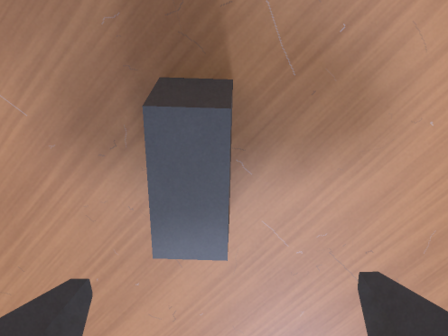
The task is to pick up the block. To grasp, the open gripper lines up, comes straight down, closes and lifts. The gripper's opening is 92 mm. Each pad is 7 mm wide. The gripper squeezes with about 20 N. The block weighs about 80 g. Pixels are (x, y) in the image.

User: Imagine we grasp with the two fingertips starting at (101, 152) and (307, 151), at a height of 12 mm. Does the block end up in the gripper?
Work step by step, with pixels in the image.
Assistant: Way in: clear.
The fingers overlap it by 29 mm from their tips.
Width at the pads: 32 mm
Once gripped, the pads press on it head-on.
Weight: about 80 g
Center of mass: (193, 168), 4 mm horizontally from the middle of where it's gripped
The pads can hold that.
Answer: Yes
